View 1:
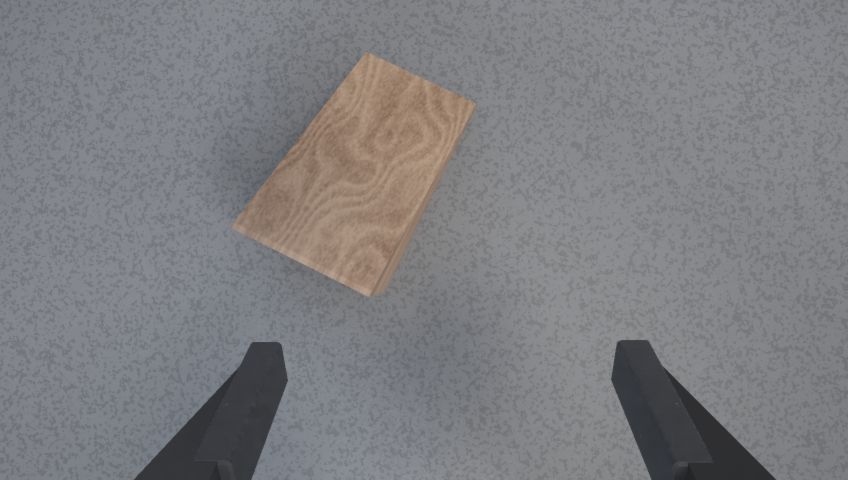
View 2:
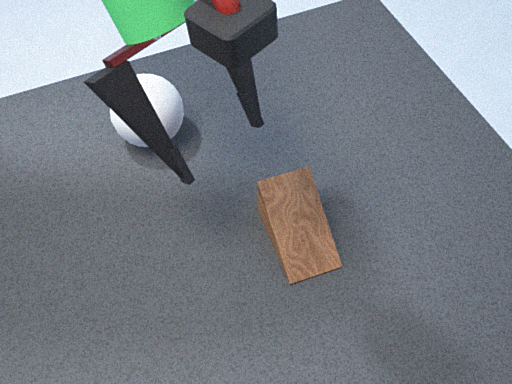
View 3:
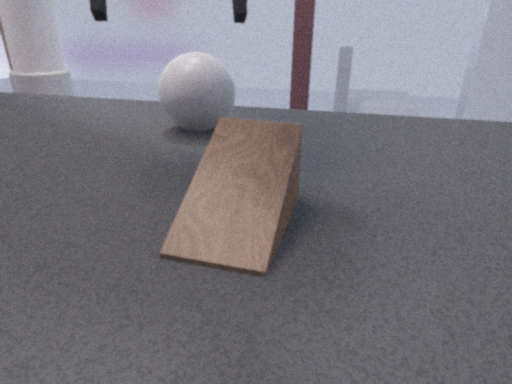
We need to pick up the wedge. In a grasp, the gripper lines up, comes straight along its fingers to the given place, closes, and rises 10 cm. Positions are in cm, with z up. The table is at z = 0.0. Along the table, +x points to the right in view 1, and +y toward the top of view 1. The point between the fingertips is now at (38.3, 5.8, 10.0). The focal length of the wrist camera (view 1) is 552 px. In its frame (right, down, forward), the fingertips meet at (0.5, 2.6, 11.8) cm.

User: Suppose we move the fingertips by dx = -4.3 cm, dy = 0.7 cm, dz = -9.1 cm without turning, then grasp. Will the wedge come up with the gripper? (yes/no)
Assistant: no

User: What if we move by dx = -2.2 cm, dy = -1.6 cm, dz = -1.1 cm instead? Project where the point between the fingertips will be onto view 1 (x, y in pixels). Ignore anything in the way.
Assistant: (351, 421)

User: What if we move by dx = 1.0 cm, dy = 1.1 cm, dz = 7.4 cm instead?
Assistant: (578, 371)
